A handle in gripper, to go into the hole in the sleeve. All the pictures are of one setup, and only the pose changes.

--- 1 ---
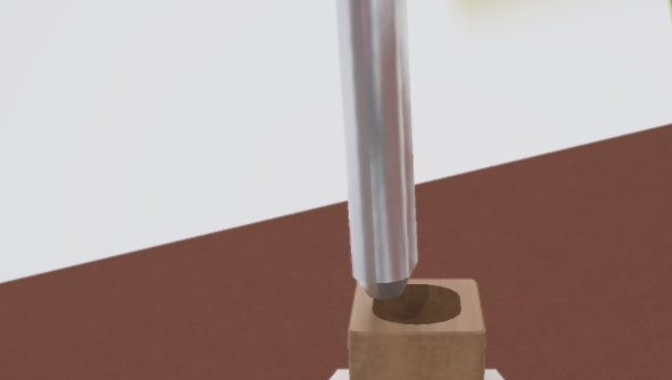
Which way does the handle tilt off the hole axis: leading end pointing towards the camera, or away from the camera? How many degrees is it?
1.9° away
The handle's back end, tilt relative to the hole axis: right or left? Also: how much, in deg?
2.3° left
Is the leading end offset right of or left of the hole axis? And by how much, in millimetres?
5.0 mm left
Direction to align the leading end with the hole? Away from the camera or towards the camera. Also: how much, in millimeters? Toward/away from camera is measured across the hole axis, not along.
2.2 mm towards
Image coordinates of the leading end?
[386, 289]
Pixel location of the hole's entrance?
[416, 303]

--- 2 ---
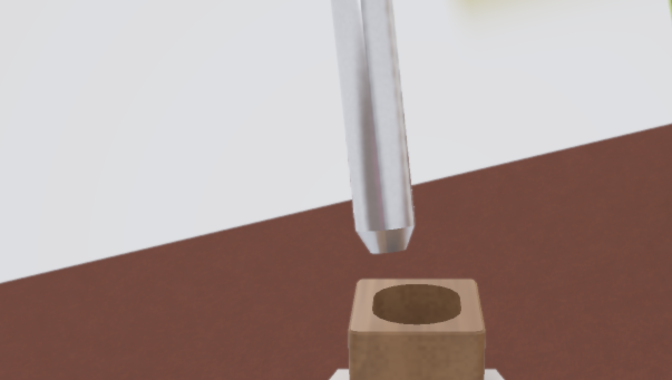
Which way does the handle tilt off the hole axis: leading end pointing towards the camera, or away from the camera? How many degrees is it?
9.6° towards
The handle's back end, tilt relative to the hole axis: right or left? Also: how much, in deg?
5.6° left
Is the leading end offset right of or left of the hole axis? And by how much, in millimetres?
4.7 mm left
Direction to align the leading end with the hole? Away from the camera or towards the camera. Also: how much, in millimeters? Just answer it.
1.6 mm towards
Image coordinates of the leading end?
[388, 249]
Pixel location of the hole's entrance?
[416, 303]

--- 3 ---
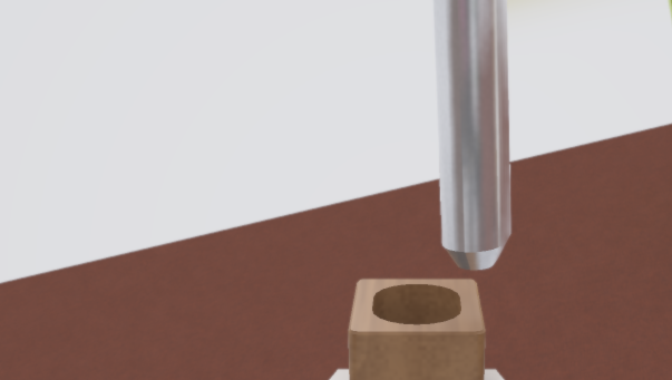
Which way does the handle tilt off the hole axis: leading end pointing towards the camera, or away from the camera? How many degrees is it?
1.0° away
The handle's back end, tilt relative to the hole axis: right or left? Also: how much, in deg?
2.6° left
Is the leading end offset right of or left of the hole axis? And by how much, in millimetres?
10.1 mm right
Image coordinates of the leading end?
[477, 261]
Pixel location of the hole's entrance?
[416, 303]

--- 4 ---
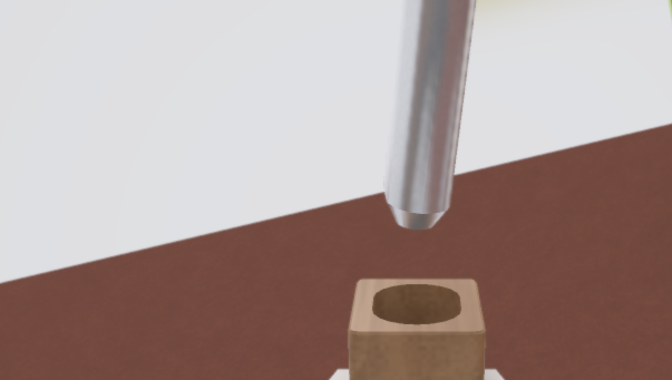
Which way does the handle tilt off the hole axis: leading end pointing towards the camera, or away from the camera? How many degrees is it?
8.5° away
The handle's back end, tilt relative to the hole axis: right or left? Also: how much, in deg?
6.0° right
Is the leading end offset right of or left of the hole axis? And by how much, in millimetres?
0.5 mm left
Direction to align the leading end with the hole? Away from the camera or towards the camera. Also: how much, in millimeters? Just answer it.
7.5 mm away
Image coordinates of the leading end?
[413, 217]
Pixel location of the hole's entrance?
[416, 303]

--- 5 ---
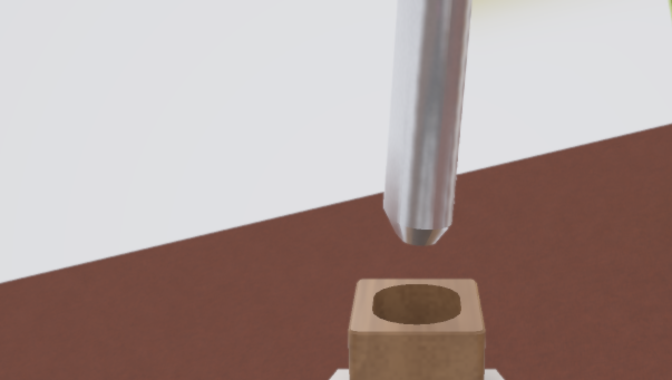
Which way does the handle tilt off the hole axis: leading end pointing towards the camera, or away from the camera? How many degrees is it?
3.8° away
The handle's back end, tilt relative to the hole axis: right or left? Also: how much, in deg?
4.3° right
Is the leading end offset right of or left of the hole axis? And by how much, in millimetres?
0.2 mm left
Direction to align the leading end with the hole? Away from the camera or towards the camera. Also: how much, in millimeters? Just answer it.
8.0 mm towards
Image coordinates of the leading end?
[415, 236]
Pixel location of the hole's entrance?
[416, 303]

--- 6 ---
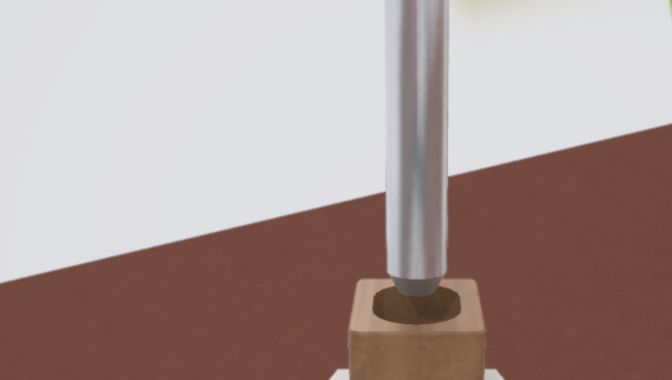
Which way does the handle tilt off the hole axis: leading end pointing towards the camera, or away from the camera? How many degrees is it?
0.0°
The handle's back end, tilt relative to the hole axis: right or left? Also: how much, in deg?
0.0°
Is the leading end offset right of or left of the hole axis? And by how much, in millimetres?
0.0 mm
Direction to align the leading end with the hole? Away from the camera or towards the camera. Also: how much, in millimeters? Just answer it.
0.0 mm
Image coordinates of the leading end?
[416, 287]
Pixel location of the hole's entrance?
[416, 303]

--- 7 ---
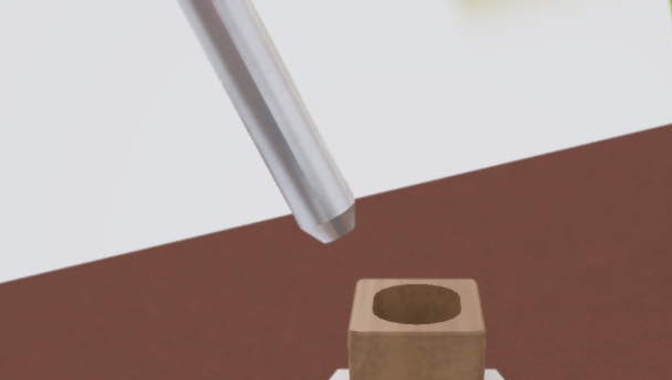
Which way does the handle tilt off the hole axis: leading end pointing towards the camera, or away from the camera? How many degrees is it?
1.2° away
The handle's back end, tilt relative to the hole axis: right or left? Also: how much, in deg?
26.0° left
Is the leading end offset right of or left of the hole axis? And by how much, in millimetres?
12.9 mm left
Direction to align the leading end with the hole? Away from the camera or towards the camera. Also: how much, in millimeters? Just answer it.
0.3 mm away
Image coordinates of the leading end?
[338, 230]
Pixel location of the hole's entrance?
[416, 303]
